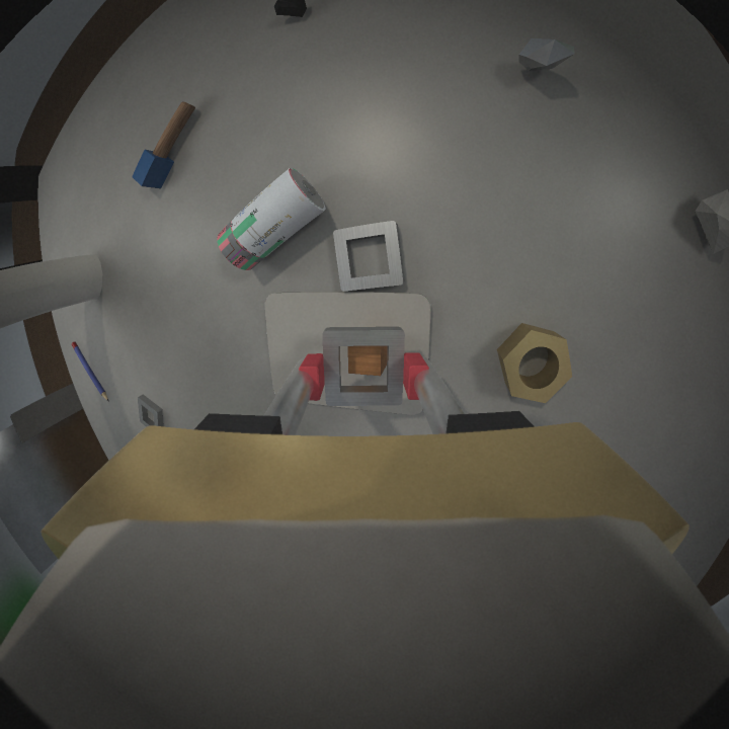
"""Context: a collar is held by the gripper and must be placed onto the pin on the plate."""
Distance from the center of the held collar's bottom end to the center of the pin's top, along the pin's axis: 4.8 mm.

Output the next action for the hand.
Tilt the collar's tail end 15 degrees left, pivoting on its leading end. Then slide it straight on.
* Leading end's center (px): [363, 364]
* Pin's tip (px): [364, 358]
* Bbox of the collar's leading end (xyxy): [324, 326, 402, 398]
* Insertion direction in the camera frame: [0.25, -0.32, 0.92]
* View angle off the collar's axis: 18 degrees
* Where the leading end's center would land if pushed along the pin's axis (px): [366, 360]
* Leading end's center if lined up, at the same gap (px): [361, 361]
